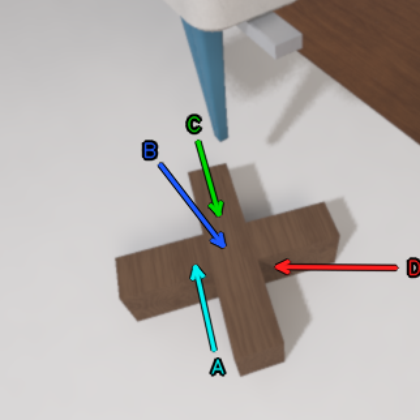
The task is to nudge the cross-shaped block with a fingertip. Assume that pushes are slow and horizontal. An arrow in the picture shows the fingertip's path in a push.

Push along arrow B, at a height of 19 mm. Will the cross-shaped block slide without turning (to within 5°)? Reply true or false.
false
